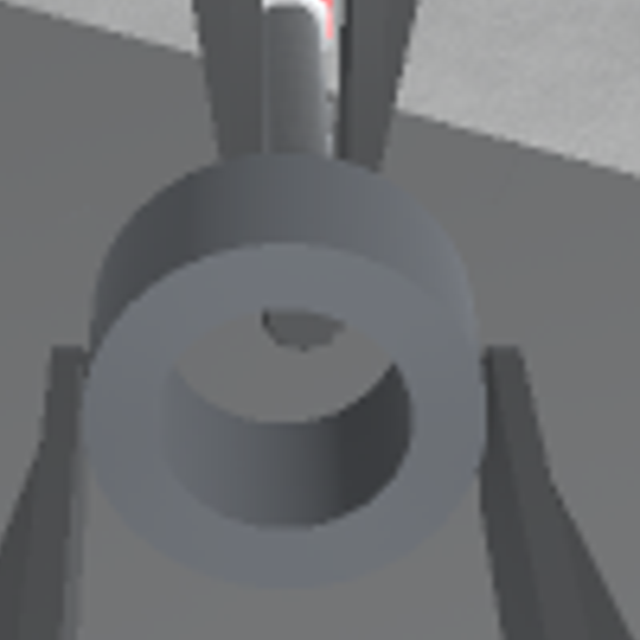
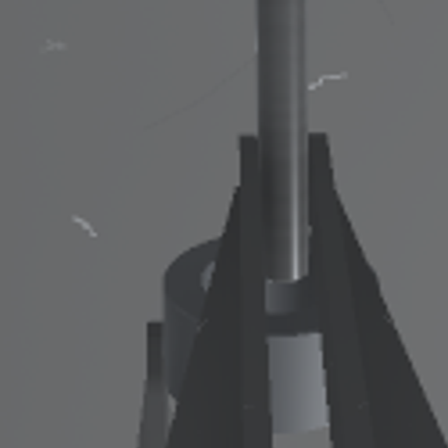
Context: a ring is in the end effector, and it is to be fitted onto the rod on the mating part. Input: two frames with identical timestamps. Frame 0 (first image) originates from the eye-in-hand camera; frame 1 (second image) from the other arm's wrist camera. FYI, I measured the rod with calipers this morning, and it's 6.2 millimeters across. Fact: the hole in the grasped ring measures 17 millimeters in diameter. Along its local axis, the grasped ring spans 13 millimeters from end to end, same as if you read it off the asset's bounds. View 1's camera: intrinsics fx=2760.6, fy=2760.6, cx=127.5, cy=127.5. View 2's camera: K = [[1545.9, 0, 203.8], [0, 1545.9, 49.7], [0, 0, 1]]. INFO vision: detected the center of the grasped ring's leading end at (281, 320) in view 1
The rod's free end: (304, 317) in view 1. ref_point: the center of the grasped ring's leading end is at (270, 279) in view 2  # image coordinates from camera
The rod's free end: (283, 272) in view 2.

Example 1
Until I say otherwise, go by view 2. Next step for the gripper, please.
It's lined up and straight, so push it straight on.
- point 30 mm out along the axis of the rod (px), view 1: (322, 569)
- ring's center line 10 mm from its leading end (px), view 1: (283, 394)
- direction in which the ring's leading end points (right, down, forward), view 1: [0.04, -0.44, 0.90]
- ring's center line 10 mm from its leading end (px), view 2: (270, 349)
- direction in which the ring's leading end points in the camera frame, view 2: [-0.01, -0.94, -0.34]
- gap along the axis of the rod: 0.8 mm
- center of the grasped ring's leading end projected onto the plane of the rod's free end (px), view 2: (270, 273)
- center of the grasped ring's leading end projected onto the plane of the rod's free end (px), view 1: (281, 314)
